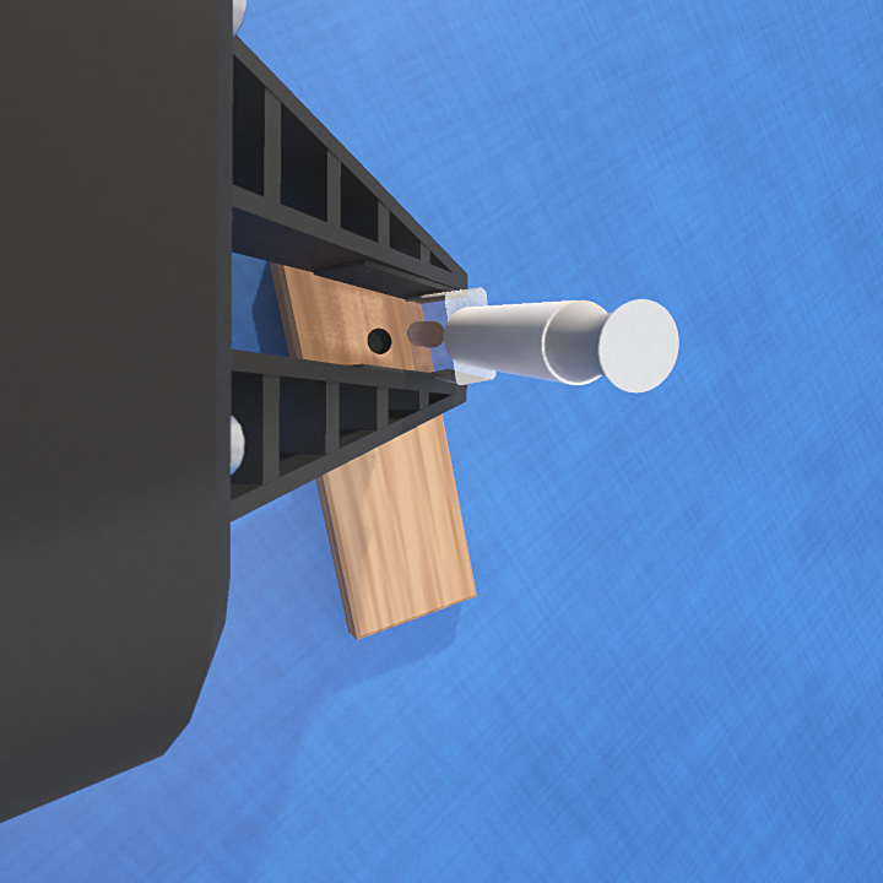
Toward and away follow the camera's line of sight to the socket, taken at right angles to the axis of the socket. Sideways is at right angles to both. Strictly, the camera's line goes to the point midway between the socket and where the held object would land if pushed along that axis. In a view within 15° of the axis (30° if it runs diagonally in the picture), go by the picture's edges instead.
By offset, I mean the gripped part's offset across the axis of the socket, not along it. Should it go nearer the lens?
Yes
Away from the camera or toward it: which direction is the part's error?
Away from the camera.
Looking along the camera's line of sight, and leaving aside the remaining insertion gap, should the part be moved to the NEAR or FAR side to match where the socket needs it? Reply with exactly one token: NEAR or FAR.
NEAR
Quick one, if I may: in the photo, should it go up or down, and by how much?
Up, 1.0 mm
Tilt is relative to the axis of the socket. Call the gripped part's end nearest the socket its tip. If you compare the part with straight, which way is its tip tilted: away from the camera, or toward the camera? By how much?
Away from the camera, 10 degrees
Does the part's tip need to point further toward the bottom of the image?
Yes
